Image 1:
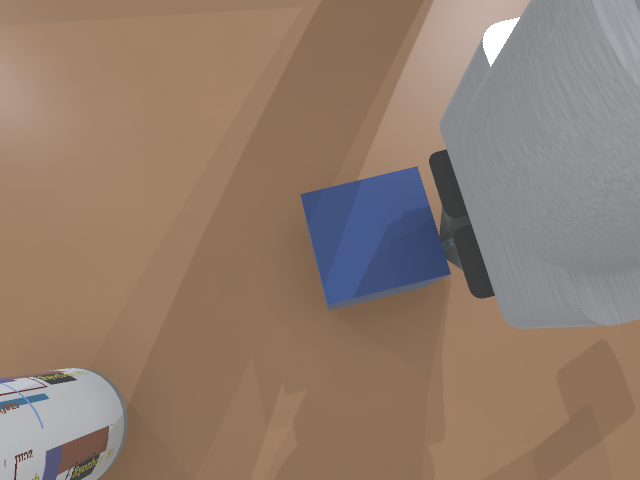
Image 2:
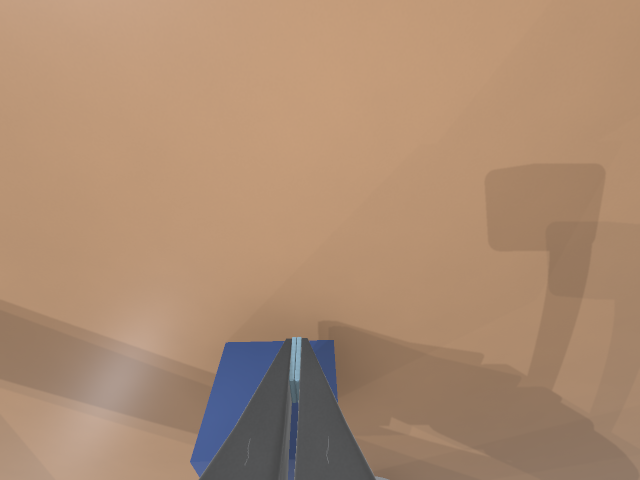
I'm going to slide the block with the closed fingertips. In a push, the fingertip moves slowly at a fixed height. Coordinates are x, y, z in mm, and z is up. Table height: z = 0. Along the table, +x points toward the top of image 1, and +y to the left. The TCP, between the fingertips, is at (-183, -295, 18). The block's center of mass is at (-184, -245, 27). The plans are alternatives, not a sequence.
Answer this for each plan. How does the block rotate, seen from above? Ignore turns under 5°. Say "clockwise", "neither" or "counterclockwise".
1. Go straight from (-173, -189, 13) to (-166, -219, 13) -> clockwise
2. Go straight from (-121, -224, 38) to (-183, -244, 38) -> neither
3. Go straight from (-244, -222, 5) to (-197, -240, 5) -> clockwise
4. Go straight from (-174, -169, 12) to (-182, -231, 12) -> neither
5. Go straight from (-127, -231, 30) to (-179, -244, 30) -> neither
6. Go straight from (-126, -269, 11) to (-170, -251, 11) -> clockwise
